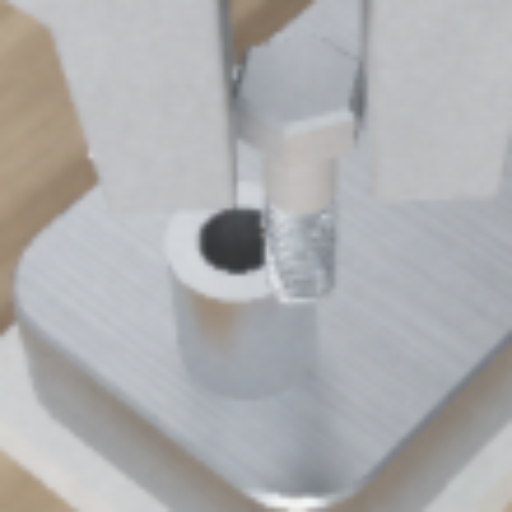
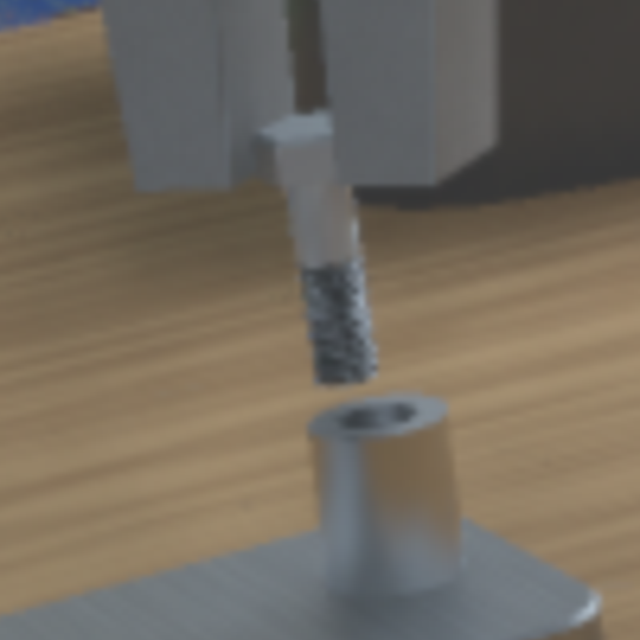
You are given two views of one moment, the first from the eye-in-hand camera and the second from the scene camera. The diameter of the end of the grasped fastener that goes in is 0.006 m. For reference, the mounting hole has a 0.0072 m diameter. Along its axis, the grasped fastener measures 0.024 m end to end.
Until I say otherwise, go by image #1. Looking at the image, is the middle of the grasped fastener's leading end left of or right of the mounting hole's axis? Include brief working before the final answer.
Tip at [300, 277], mounting hole at [239, 239]
Gap along the axis ≈ 1.8 mm
Pushed straight in, it lands at [301, 290]
Its miss has a component of 58.5 px right
Scale that way ≈ 11.95 px/mm
Offset = 58.5 / 11.95 = 4.9 mm
Final answer: Right
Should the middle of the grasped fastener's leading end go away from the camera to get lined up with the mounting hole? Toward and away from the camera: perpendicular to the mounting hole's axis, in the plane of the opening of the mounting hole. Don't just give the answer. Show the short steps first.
Image #1: tip at [300, 277], mounting hole at [239, 239]
Image #2: tip at [347, 378], mounting hole at [377, 416]
Let g be the gap along the axis, d the offset away from image #1's camera, and s the offset to the right in image #1
s ≈ 4.9 mm
In image #1 it looks -3.5 mm out along the axis: 0.61 g + 0.79 d - 0.02 s = -3.5
In image #2 it looks 3.9 mm out along the axis: 0.95 g - 0.28 d + 0.11 s = 3.9
Solving: g = 1.8 mm, d = -5.7 mm
Final answer: Yes
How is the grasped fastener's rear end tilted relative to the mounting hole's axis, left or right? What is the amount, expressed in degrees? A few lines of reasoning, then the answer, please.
Tip at [300, 277]
20 mm back along its center line: [299, 115]
If it were straight, that would be at [292, 118]
The difference has a component of 6.9 px right
At about 13.31 px/mm, that's 6.9 / 13.31 = 0.5 mm
Its rear end leans asin(0.5 / 20) = 1° that way, so its tip points left
Final answer: Right, 1°
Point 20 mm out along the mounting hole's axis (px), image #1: [225, 81]
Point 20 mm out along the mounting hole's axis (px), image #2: [352, 204]
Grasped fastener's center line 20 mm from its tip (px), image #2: [316, 169]
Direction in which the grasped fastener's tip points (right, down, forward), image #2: [0.10, 0.97, 0.20]
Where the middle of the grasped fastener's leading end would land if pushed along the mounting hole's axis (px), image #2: [349, 397]
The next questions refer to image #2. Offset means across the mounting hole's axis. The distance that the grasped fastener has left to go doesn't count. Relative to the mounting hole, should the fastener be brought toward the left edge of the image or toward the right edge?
It should be brought toward the right edge.
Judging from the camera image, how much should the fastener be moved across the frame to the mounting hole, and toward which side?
2.3 mm toward the right
